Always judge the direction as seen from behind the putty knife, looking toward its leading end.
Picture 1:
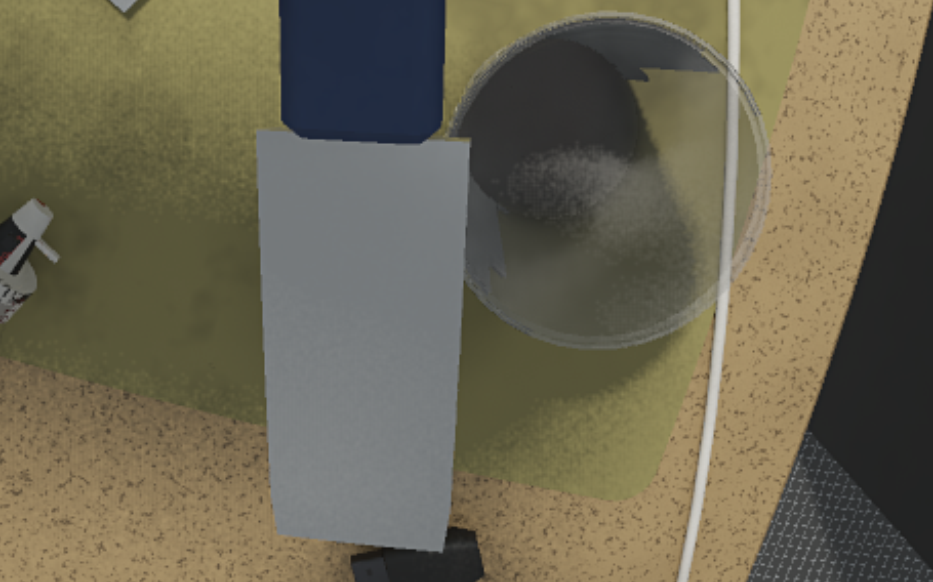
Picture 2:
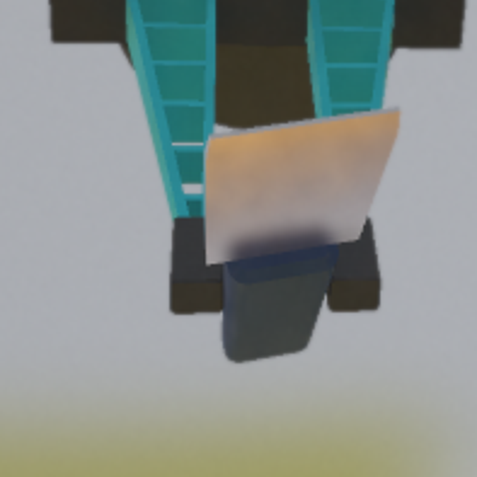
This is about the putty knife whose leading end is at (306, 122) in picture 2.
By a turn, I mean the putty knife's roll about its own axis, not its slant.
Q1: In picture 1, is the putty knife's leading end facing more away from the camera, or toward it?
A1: away
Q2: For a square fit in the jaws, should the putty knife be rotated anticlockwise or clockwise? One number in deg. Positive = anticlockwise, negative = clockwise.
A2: 9
